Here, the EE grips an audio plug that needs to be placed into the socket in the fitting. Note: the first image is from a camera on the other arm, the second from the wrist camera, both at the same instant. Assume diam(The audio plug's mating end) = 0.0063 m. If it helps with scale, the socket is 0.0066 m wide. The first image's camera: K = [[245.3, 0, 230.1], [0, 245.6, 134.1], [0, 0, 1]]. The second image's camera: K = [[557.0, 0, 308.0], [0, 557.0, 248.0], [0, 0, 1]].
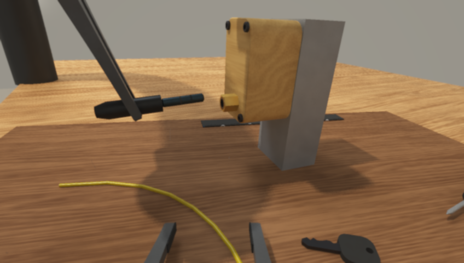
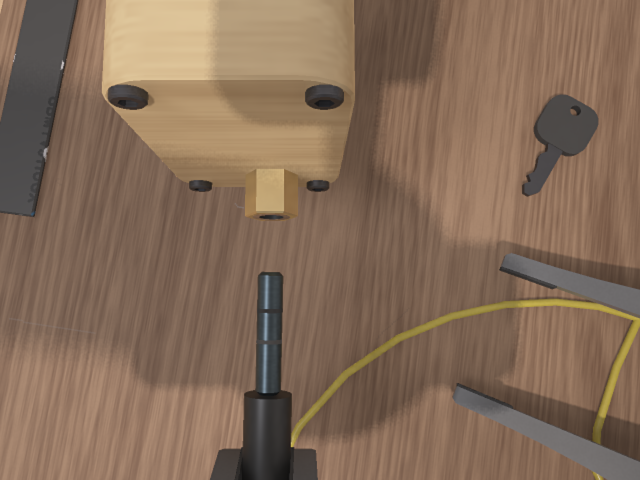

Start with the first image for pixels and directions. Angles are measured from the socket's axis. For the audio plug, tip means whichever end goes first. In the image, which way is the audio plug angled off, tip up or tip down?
Tip up

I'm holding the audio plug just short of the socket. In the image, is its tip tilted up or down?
Up

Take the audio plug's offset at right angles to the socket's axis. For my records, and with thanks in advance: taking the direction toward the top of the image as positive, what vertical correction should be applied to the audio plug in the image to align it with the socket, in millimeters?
-5.3 mm

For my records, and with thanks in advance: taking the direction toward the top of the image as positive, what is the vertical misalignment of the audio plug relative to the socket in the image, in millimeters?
+5.3 mm

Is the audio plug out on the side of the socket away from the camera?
No

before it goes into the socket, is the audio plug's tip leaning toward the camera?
yes
